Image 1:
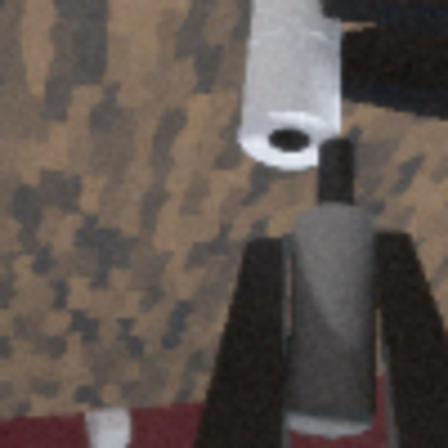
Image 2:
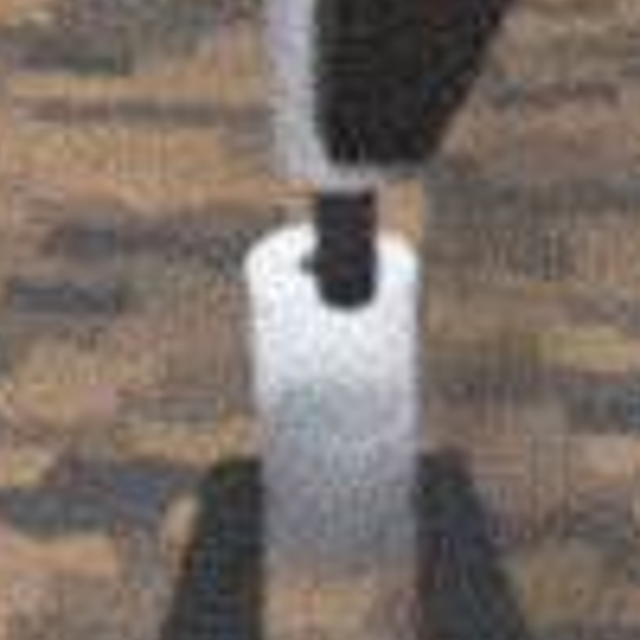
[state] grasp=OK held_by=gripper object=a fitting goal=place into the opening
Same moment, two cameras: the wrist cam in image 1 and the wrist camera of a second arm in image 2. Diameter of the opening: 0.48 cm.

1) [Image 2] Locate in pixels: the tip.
(346, 296)
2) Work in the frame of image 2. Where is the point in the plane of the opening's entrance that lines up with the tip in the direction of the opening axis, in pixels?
(346, 305)
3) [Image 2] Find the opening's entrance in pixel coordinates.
(331, 264)
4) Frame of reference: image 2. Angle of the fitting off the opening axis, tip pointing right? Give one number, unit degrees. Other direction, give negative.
0
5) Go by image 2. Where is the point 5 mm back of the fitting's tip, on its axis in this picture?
(344, 228)
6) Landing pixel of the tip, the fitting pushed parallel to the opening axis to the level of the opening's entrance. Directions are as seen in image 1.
(337, 142)
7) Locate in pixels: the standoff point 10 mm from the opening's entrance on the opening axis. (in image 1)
(284, 218)
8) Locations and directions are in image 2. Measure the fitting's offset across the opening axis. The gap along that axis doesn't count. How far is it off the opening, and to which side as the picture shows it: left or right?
1 mm to the right
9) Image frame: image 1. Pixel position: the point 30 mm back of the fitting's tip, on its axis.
(329, 404)
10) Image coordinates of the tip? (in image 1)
(337, 146)
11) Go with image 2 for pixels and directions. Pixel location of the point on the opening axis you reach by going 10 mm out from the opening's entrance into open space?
(326, 129)
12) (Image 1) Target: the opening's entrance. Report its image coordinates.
(289, 140)
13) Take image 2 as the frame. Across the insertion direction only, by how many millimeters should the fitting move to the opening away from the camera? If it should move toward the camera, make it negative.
+5 mm
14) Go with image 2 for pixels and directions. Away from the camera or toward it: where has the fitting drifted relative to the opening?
Toward it
